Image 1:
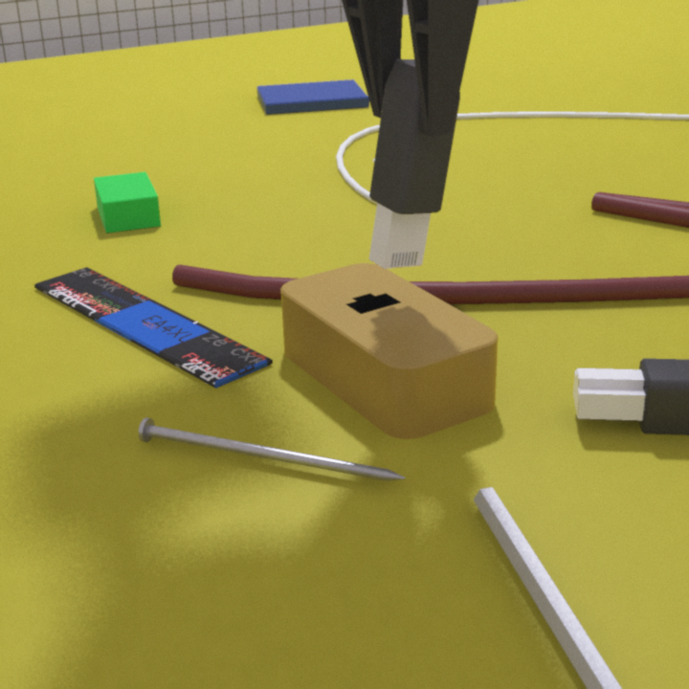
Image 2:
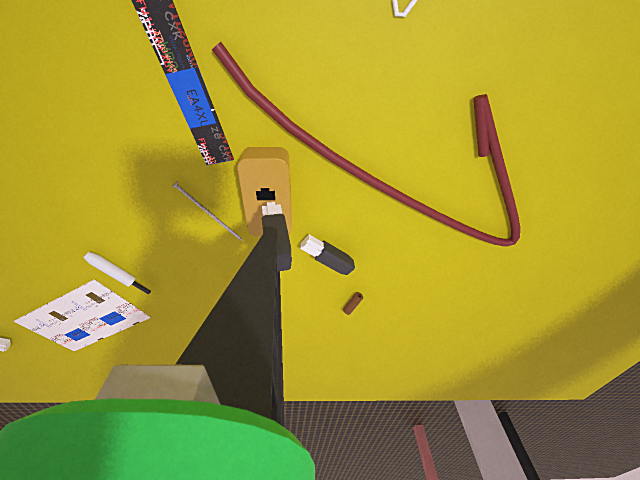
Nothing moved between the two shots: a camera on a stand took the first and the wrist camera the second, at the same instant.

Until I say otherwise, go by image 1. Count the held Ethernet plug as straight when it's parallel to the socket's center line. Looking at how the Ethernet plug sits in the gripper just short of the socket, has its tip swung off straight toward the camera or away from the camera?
Its tip has swung 3° toward the camera.
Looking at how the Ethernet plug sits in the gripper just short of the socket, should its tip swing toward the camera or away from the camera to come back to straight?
Its tip should swing 3° away from the camera.
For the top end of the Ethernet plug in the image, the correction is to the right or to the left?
left
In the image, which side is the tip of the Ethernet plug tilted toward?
Left
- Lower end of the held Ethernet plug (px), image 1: (395, 263)
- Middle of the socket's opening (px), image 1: (373, 303)
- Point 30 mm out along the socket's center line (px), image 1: (371, 190)
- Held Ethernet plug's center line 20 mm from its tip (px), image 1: (407, 185)
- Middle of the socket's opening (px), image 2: (265, 195)
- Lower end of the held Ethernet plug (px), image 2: (271, 209)
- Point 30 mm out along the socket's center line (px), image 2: (260, 222)
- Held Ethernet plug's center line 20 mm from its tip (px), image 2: (274, 228)
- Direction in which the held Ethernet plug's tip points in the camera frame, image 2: [-0.21, -0.64, 0.74]
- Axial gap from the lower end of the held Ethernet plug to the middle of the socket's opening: 11.1 mm
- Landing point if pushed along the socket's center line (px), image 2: (272, 200)
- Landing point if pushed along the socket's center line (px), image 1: (395, 303)
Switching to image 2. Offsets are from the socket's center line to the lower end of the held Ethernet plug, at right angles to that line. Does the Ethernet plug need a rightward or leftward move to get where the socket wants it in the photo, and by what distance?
Leftward, 5.1 mm
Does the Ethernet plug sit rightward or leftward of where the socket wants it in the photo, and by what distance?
Rightward, 5.1 mm
